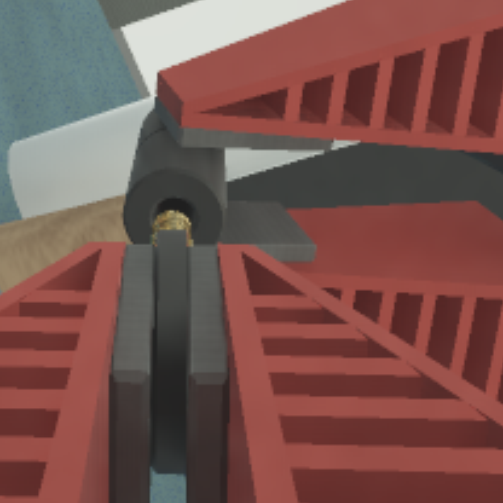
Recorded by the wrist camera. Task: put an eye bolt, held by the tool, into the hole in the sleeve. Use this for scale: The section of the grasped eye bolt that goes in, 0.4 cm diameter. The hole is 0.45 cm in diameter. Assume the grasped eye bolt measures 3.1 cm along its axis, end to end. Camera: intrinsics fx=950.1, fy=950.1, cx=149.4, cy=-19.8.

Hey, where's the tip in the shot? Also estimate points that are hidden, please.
(171, 228)
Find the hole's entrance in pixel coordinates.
(174, 218)
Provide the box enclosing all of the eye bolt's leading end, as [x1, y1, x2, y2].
[151, 209, 191, 247]
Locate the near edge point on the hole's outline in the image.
(176, 199)
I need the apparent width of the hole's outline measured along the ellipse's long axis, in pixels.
41
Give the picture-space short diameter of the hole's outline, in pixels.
38
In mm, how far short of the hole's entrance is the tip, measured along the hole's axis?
6.3 mm
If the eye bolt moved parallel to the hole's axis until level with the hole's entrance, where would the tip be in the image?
(174, 201)
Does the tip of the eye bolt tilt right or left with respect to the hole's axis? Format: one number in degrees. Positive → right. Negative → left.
-2
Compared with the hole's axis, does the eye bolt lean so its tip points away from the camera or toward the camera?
Away
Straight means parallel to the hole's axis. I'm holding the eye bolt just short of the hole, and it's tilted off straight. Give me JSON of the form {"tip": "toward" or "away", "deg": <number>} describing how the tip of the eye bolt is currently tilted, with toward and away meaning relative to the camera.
{"tip": "away", "deg": 3}
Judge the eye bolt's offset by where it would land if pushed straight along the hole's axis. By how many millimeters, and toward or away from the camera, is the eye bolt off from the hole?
2.0 mm toward the camera.
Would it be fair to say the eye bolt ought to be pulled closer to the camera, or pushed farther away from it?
pushed
